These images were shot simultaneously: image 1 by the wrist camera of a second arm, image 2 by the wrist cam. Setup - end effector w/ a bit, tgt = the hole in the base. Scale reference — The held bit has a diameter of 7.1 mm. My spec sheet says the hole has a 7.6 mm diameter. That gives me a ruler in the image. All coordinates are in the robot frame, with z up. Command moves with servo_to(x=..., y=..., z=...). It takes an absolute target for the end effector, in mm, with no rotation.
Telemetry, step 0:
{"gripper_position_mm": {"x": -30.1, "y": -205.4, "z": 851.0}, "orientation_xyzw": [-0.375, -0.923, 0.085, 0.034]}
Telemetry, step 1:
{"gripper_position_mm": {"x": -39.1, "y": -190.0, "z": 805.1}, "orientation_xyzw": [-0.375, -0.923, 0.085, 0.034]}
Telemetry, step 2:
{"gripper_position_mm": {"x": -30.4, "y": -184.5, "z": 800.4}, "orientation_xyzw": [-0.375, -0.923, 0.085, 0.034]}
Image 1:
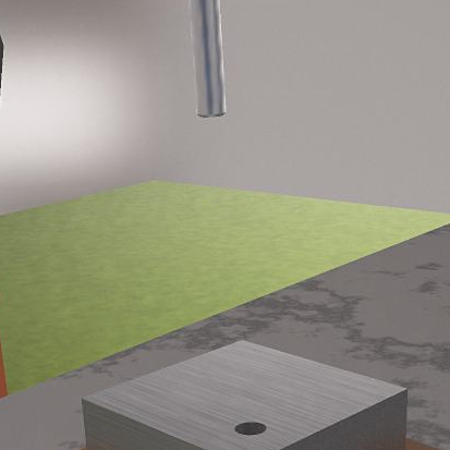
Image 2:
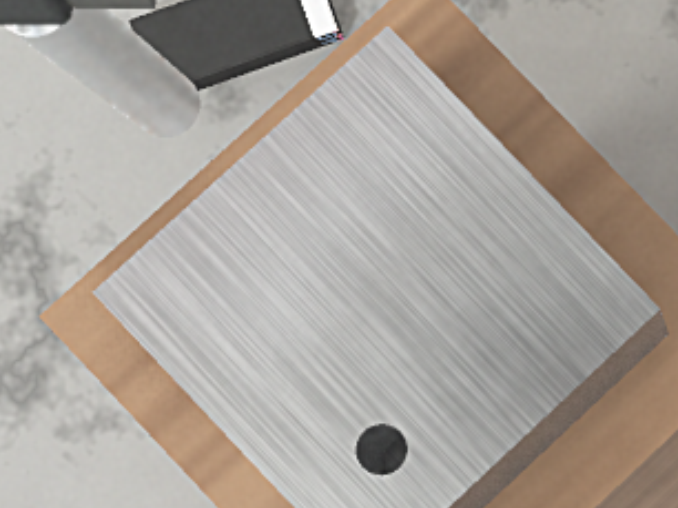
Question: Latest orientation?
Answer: [-0.375, -0.923, 0.085, 0.034]
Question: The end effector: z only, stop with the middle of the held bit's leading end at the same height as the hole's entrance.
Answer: servo_to(x=-30.4, y=-184.5, z=731.9)
